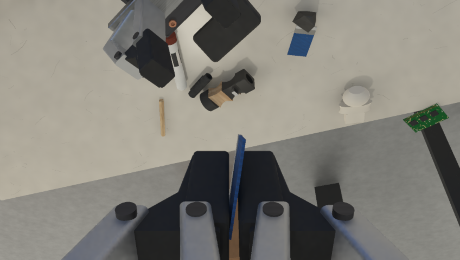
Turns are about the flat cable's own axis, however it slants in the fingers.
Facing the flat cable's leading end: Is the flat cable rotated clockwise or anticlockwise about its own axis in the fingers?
Anticlockwise
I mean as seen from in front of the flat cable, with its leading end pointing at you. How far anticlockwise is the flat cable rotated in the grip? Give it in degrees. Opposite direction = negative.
8
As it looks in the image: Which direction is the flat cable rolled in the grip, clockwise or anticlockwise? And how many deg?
Clockwise, 8°
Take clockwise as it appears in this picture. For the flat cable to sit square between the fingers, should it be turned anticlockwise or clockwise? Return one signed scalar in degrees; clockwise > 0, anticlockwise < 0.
-8
